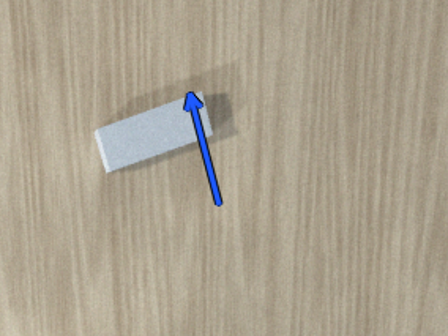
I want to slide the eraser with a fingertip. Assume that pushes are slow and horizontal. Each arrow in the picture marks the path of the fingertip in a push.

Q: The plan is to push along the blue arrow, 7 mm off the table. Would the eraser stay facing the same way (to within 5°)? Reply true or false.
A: false
